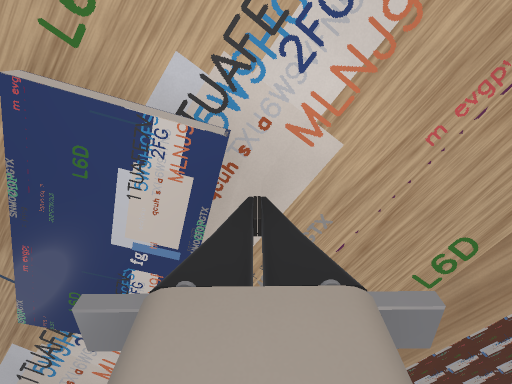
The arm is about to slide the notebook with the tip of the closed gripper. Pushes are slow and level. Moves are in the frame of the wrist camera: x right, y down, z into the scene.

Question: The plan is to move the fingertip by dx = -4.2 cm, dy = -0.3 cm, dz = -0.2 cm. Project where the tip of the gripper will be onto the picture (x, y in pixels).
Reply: (162, 196)

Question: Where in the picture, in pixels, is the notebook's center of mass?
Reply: (111, 237)

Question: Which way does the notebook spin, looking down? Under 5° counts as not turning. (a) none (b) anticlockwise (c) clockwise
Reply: b
